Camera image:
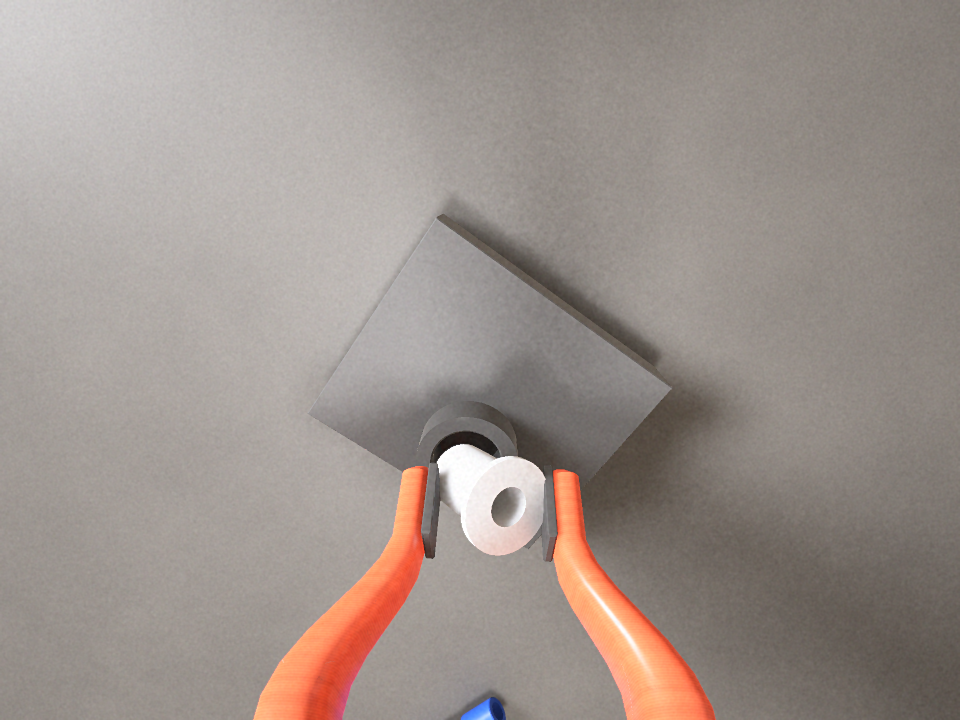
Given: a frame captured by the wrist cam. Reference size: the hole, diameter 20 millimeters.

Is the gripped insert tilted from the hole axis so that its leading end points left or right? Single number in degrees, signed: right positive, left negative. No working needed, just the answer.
-30

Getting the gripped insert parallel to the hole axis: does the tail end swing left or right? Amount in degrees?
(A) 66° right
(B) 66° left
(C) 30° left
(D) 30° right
C

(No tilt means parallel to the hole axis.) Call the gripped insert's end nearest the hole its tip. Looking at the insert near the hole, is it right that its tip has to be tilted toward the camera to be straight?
Yes

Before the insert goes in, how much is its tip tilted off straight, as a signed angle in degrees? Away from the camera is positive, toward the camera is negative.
+15°

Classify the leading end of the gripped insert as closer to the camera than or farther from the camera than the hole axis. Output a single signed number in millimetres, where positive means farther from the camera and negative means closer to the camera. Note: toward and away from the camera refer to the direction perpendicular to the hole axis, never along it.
-2.7

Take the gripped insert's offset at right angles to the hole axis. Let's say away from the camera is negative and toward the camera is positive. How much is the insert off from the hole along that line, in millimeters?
+2.7 mm

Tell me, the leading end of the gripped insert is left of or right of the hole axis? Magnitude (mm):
left, 1.3 mm

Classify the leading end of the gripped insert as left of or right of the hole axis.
left

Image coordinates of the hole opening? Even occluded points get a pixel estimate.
[466, 463]

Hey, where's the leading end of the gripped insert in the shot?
[460, 474]

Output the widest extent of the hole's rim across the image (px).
69 px

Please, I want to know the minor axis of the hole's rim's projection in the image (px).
61 px

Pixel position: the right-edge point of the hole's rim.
[501, 467]

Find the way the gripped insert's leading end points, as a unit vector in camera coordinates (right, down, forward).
[-0.50, -0.11, 0.86]

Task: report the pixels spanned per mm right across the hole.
3.5

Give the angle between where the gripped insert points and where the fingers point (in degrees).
47°

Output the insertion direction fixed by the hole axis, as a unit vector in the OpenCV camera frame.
[0.02, -0.31, 0.95]

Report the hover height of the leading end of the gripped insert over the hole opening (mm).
10.5 mm

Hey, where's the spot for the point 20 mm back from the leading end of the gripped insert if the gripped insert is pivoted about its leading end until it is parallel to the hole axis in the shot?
[454, 521]

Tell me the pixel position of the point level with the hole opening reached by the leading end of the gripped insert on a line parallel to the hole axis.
[463, 455]
